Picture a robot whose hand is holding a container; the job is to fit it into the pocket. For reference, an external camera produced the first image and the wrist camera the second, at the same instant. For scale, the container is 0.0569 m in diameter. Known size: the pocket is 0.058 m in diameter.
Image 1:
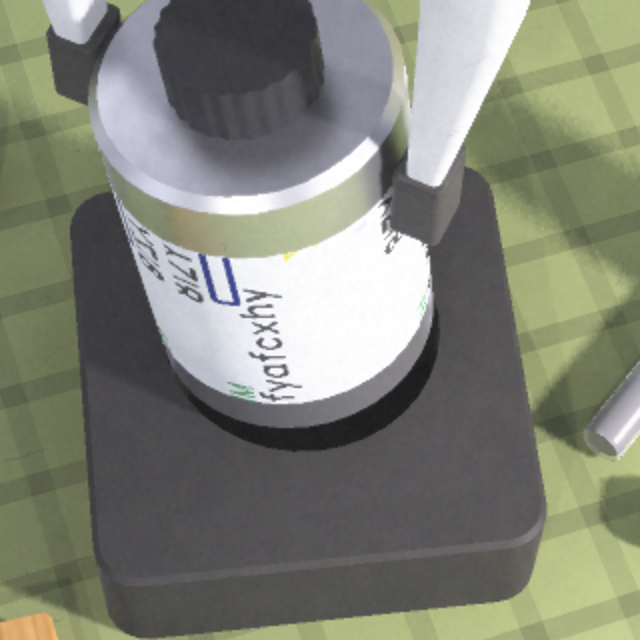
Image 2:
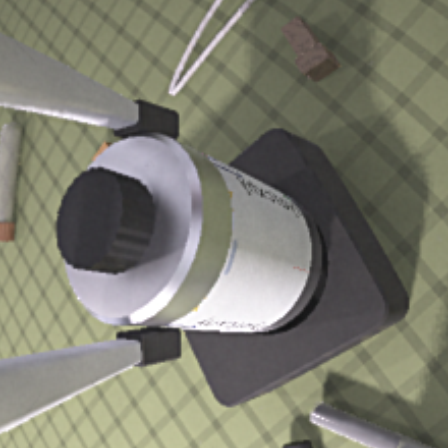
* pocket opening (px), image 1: (302, 327)
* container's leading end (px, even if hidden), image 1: (298, 315)
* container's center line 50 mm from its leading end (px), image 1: (265, 168)
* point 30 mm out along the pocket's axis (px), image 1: (301, 253)
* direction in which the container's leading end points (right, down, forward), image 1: [0.06, 0.48, 0.87]
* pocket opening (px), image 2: (263, 264)
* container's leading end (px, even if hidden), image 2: (259, 261)
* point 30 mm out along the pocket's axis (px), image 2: (219, 264)
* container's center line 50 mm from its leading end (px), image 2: (178, 239)
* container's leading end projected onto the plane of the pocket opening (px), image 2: (264, 261)
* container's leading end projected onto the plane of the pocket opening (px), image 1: (298, 324)
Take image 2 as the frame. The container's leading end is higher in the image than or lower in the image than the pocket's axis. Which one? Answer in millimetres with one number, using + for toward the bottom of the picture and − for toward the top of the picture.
-1
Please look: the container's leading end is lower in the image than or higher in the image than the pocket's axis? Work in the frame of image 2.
higher
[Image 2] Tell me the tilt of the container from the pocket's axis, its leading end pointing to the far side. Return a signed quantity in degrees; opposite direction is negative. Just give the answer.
0
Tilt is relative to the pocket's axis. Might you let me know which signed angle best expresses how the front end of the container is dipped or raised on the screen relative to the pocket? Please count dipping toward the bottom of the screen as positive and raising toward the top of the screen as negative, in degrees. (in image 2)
+8°
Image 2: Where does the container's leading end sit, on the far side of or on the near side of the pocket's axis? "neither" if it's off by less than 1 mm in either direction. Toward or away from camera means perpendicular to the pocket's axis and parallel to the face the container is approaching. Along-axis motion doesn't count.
neither
